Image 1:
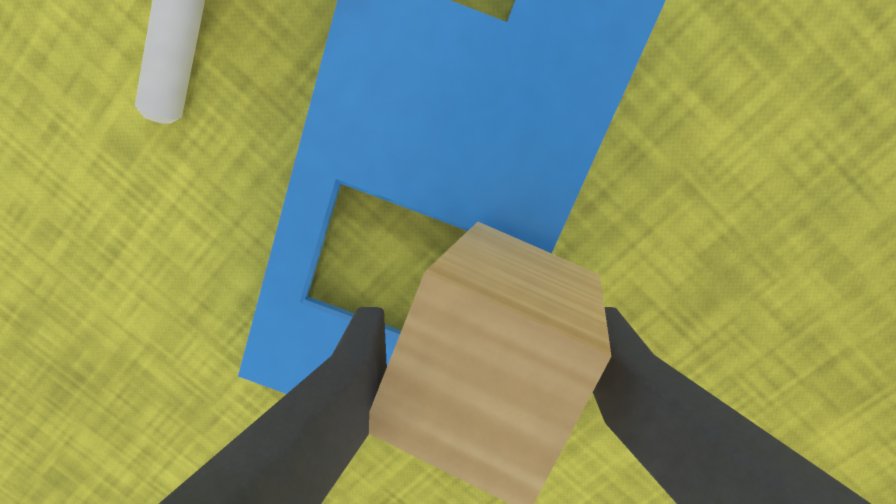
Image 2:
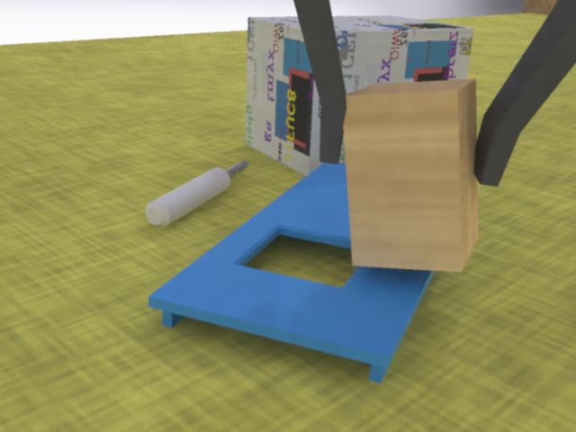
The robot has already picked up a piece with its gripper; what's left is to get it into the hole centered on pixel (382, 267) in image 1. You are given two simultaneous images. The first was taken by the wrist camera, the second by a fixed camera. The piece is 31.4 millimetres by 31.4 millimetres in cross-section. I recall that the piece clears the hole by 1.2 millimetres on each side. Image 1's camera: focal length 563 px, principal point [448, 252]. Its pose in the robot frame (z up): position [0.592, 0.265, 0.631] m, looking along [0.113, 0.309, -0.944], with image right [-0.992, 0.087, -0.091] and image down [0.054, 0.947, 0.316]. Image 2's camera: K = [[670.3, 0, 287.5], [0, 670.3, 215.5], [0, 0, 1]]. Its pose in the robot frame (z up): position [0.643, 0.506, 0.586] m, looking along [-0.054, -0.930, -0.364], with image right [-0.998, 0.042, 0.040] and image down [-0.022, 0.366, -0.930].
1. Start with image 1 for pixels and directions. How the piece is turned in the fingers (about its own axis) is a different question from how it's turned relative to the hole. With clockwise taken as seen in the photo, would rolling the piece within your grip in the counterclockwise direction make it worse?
No

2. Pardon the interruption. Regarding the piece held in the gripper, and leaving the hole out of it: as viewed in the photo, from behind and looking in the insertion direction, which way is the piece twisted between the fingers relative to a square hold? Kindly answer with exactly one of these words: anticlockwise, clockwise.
clockwise

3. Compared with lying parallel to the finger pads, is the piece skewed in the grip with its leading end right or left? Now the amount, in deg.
13° right

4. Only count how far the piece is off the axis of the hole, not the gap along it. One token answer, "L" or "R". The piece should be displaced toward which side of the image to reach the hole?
L

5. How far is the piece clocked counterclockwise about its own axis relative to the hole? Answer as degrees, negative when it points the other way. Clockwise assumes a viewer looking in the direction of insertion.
-1

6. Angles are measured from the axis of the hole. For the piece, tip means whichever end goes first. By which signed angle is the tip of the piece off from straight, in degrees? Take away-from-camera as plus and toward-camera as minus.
+4°

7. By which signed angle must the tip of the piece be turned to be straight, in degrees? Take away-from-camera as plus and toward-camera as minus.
-4°
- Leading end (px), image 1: [512, 304]
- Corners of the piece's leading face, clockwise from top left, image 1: [477, 221], [599, 274], [545, 384], [432, 331]
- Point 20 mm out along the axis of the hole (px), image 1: [364, 298]
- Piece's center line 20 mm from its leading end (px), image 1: [501, 332]
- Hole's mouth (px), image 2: [307, 253]
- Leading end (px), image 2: [417, 251]
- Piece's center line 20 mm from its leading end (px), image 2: [415, 187]
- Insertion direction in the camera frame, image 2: [-0.04, 0.93, 0.36]
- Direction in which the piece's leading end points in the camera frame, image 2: [0.09, 0.96, 0.26]
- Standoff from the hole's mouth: 6 mm
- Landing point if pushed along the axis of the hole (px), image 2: [415, 267]
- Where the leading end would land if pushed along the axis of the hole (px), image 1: [511, 295]
